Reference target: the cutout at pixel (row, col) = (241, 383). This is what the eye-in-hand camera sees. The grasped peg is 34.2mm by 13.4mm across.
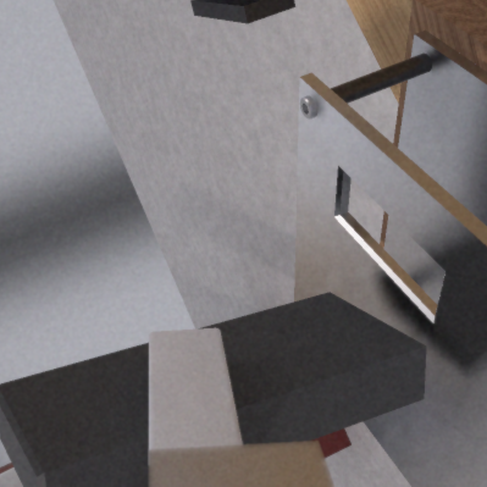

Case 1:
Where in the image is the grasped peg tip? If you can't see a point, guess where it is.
[377, 340]
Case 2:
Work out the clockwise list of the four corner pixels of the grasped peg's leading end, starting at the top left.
[336, 296], [426, 347], [424, 390], [336, 334]
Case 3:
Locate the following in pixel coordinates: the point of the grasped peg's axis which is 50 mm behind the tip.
[197, 397]
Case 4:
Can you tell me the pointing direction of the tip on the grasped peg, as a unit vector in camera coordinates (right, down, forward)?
[0.91, -0.18, 0.38]
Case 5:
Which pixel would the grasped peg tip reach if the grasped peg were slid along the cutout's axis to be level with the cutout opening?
[396, 331]
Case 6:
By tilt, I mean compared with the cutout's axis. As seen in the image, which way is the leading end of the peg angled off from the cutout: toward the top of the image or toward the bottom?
bottom
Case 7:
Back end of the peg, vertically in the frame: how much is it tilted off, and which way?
6.7°, up
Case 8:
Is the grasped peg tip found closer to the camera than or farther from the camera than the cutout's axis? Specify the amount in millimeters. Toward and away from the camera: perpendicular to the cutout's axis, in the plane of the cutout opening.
farther, 16 mm
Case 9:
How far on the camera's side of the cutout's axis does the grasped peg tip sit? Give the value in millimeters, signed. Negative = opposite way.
-16
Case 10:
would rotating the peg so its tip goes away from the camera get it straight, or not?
no
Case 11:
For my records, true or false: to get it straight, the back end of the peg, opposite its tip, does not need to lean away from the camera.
False
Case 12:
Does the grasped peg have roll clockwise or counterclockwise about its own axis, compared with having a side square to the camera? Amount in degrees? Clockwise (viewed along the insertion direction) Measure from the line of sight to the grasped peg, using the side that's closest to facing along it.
clockwise, 35.0°
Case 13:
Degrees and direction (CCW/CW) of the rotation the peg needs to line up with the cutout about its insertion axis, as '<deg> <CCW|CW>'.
23.0 CW
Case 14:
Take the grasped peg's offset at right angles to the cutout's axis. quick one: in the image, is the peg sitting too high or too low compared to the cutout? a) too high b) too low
b
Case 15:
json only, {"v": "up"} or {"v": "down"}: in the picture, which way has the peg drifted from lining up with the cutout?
{"v": "down"}
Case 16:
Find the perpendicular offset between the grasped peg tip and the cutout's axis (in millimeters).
26 mm
